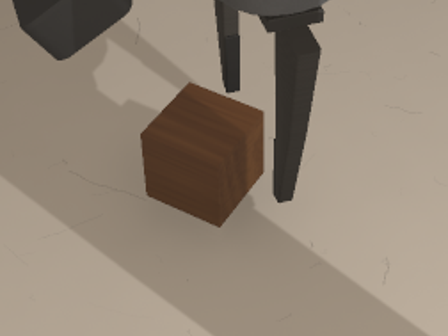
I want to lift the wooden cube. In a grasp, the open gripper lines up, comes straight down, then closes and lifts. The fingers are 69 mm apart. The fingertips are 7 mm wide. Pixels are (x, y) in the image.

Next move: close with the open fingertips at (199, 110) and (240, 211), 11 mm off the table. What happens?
It slips out as the fingers close.
